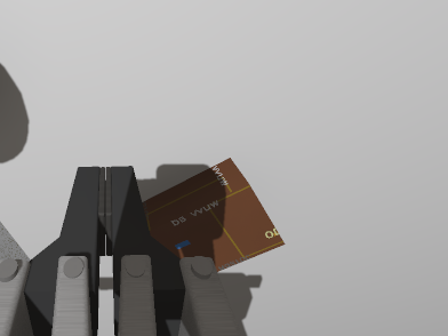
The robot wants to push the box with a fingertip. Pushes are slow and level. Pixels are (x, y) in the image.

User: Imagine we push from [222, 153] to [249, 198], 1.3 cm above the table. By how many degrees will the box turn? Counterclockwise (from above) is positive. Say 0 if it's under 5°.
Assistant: -31
